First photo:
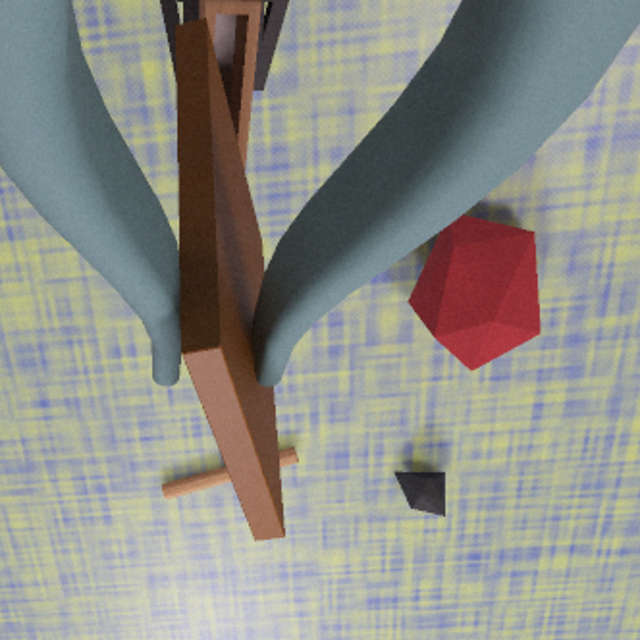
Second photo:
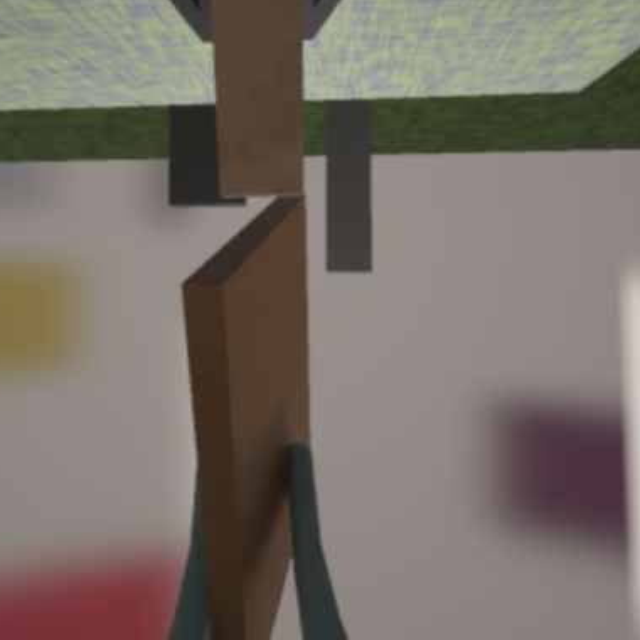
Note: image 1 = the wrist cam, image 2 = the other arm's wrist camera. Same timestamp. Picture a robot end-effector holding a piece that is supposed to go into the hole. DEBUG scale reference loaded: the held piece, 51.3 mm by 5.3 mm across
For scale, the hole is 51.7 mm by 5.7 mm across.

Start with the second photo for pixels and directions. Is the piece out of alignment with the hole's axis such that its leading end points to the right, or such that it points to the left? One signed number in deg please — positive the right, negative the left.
-0.8

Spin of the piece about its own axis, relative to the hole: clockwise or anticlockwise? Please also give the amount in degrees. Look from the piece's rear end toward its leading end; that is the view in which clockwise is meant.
15.6 degrees anticlockwise

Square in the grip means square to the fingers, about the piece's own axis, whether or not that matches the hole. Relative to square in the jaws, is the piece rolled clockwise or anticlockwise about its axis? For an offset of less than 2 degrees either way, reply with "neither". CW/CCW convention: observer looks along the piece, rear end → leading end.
Anticlockwise

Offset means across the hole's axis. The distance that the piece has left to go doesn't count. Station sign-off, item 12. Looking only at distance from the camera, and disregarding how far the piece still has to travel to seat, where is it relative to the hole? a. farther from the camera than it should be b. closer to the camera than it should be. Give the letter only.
b

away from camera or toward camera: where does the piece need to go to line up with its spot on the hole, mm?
away from camera, 6 mm

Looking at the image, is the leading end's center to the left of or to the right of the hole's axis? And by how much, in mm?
1 mm left

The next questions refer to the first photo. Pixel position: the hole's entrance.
[223, 137]

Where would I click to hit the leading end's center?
[223, 144]

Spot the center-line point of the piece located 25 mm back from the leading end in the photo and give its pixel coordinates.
[228, 240]

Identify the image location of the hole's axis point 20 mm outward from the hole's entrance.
[225, 208]

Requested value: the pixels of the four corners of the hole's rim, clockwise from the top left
[215, 13], [248, 14], [229, 235], [203, 235]

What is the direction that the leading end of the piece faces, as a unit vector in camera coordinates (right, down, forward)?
[0.00, -0.85, 0.52]

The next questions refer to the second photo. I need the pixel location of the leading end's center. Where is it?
[259, 226]

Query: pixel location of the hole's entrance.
[261, 160]

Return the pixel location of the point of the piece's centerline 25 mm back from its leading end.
[265, 364]

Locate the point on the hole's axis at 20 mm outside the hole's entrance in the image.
[264, 272]

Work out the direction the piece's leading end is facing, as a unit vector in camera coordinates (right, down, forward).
[-0.04, -0.96, -0.28]

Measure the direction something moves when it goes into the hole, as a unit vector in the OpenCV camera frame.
[-0.02, -0.96, -0.29]

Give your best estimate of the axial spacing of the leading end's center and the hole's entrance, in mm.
10

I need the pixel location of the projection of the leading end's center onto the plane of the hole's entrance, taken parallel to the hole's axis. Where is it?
[257, 166]

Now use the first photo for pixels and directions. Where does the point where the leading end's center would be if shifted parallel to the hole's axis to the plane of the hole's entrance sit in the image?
[222, 110]
